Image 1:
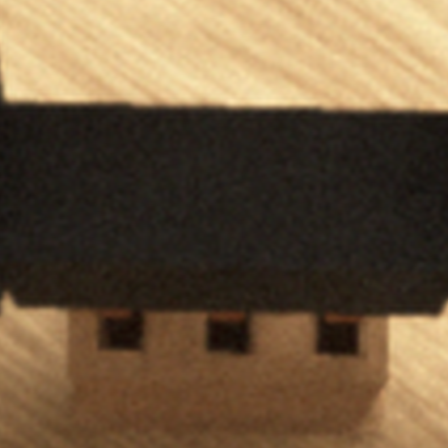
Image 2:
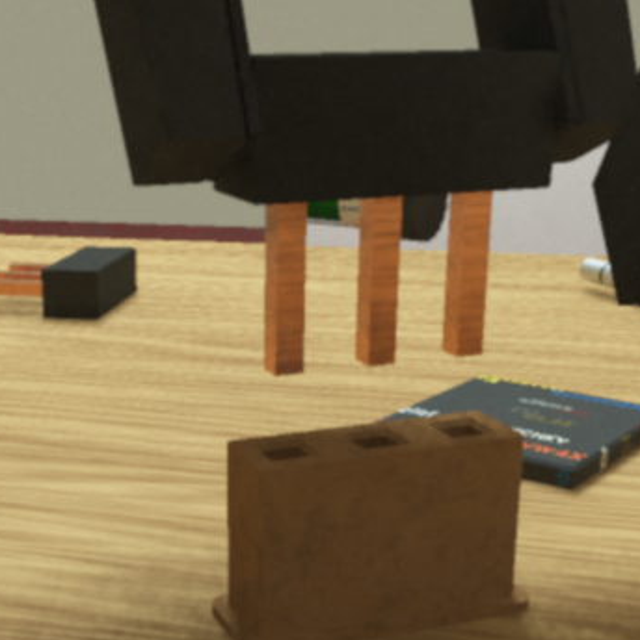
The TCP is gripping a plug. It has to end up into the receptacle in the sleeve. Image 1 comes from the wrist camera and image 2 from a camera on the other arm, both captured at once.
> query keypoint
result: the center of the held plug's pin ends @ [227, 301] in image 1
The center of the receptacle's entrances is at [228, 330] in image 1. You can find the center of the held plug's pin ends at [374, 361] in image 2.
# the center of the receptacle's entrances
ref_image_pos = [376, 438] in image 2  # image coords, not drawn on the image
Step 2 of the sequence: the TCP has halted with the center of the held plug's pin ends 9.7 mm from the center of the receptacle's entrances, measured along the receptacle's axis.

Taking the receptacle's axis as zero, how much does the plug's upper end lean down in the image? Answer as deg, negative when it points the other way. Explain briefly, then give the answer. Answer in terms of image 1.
Bottom at [227, 301]
30 mm back along its center line: [230, 209]
If it were straight, that would be at [229, 206]
The difference has a component of 2.4 px down in the image
At about 11.8 px/mm, that's 2.4 / 11.8 = 0.2 mm
Its upper end leans asin(0.2 / 30) = 0° that way
=> 0
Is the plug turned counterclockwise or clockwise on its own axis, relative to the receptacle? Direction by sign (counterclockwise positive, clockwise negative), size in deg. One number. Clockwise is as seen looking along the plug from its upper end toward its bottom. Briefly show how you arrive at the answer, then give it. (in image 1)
Across its bottom, its midline runs from [94, 298] to [361, 304]
Matched to the receptacle, that would run from [94, 298] to [361, 304]
So it's rolled about 0°
=> 0
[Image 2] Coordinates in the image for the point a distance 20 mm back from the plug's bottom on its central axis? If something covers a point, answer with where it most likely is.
[381, 196]
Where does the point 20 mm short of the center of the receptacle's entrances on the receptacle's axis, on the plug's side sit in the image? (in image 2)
[381, 278]
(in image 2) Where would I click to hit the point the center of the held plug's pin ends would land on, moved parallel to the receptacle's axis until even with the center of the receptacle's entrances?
[372, 436]
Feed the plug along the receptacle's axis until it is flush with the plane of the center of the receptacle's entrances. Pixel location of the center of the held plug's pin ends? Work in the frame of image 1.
[227, 324]
